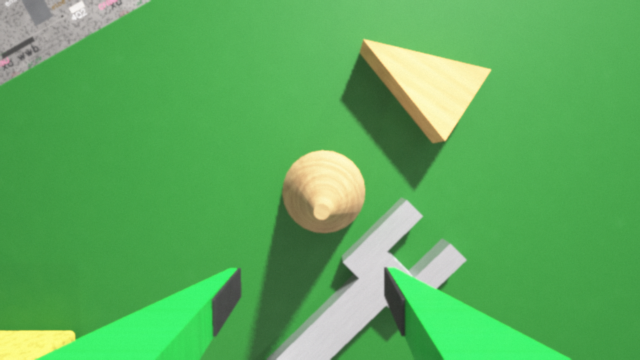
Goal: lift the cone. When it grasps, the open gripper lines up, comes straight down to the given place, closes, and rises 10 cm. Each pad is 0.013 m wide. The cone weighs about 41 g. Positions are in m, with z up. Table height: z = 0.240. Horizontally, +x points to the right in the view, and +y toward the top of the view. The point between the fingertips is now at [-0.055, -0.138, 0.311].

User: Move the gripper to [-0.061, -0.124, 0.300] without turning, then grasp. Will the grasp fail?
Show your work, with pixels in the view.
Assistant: Open fingertips: [234, 243] and [367, 242]
Their height above the table: 0.060 m
Way in: clear.
Between the pads: nothing. They close 0.002 m to the side of it.
Answer: Yes

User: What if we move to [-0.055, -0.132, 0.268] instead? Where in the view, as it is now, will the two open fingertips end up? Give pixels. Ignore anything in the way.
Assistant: [261, 243] and [370, 242]

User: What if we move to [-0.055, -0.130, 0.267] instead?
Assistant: [261, 240] and [370, 239]

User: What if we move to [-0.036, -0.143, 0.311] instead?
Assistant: [285, 294] and [428, 293]

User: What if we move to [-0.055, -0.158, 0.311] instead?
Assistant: [242, 328] and [383, 328]
